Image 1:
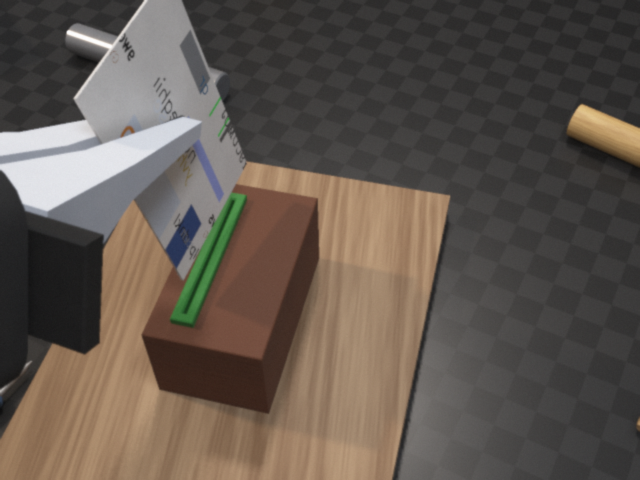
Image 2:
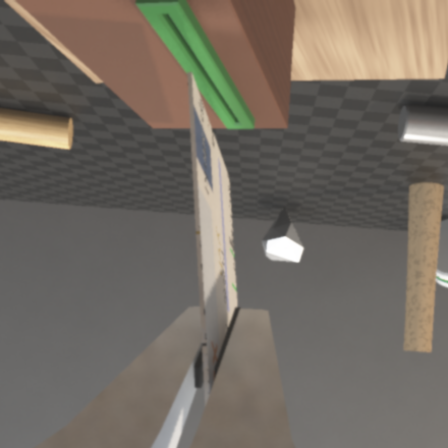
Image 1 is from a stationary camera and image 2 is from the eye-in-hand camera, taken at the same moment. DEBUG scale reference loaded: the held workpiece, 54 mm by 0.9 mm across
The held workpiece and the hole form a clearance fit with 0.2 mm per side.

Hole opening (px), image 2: (207, 81)
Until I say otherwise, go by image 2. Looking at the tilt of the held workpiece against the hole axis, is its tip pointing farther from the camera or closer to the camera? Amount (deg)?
Farther, 8°
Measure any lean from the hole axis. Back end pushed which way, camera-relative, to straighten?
Away from the camera.
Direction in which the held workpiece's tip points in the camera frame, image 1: [0.20, 0.59, 0.78]
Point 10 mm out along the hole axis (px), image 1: (207, 234)
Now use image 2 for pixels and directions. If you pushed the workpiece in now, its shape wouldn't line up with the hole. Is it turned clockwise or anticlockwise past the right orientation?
It's turned clockwise past it.
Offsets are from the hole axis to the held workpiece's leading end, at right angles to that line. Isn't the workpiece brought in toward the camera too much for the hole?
No
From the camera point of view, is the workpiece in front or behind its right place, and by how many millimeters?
Behind, 7 mm
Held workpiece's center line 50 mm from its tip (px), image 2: (224, 333)
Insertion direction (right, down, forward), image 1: [0.02, 0.64, 0.76]
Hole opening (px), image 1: (210, 252)
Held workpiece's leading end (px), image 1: (215, 219)
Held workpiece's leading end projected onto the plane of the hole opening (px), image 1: (218, 237)
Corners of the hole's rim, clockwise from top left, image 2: (162, 18), (169, 18), (238, 123), (234, 123)
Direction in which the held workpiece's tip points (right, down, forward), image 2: [-0.08, -0.98, 0.17]
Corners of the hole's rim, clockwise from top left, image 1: (231, 200), (234, 201), (187, 310), (183, 309)
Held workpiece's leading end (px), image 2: (212, 134)
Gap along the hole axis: 10 mm
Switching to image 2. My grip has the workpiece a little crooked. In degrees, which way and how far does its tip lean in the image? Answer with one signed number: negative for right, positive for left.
7°
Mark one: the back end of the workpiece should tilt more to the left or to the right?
left
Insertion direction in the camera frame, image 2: [0.07, -1.00, 0.05]
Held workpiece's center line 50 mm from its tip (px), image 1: (168, 121)
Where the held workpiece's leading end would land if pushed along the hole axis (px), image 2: (215, 95)
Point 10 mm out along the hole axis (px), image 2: (204, 122)
